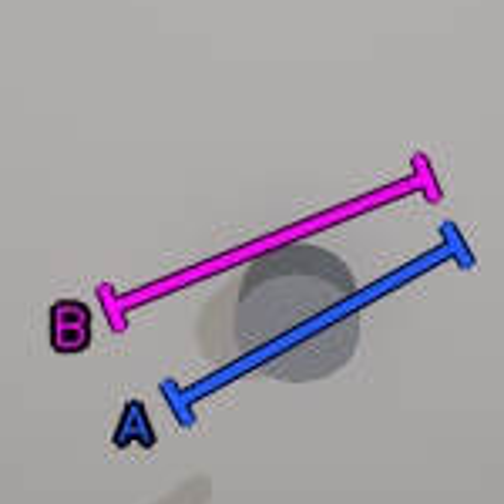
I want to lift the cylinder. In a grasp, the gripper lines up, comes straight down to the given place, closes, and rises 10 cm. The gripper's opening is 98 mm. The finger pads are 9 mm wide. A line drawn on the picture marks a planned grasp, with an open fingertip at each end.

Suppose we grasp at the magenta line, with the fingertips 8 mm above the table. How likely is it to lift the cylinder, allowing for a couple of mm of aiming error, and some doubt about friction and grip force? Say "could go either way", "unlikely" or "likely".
unlikely
